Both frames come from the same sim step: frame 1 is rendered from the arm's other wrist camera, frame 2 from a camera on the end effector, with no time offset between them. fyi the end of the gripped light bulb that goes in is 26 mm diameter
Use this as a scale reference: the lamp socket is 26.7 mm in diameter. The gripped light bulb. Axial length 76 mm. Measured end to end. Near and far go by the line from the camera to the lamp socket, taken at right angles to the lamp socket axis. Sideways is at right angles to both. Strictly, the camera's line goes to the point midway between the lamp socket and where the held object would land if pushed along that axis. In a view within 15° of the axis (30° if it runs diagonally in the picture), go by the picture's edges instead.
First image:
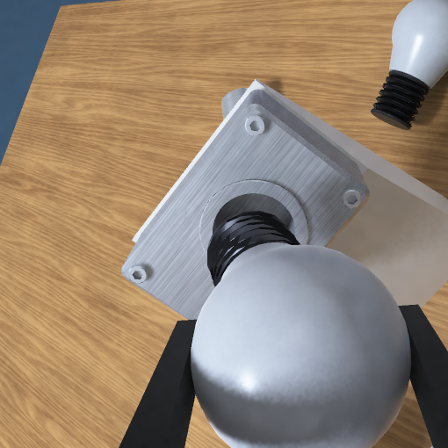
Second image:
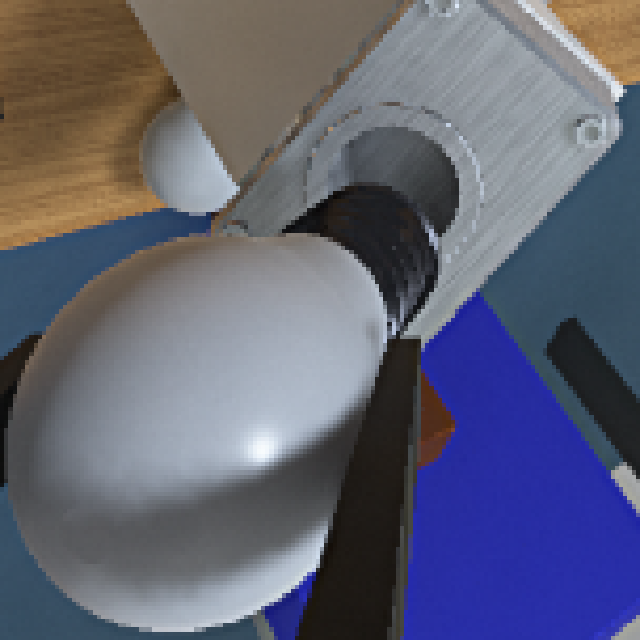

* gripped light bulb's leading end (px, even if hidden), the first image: (250, 250)
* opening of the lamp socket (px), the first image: (254, 232)
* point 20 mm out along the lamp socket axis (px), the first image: (251, 258)
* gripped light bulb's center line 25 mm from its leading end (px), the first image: (269, 289)
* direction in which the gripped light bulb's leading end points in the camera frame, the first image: [-0.26, -0.28, 0.92]
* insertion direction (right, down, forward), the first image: [-0.03, -0.30, 0.95]
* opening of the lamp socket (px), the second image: (392, 191)
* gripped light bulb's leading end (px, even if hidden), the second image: (375, 249)
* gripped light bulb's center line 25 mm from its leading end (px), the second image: (311, 313)
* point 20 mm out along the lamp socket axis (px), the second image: (376, 230)
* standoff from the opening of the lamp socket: 21.2 mm
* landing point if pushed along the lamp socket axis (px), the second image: (392, 207)
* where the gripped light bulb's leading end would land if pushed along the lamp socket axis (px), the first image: (253, 223)
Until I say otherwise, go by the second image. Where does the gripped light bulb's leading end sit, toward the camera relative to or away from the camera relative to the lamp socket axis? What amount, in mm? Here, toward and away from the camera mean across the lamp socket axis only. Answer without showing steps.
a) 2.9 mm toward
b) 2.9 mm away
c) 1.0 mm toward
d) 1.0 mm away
b
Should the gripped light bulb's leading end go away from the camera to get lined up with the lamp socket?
no
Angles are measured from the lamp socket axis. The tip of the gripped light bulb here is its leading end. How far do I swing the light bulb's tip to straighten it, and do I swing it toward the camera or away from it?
5°, away from the camera
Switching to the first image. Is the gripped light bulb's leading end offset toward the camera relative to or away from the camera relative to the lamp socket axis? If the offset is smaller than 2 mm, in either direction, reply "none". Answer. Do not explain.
toward
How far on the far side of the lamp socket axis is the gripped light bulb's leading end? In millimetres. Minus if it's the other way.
-3.1
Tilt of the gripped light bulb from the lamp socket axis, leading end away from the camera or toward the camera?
away
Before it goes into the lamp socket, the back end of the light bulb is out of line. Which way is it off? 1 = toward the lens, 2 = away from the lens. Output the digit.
1
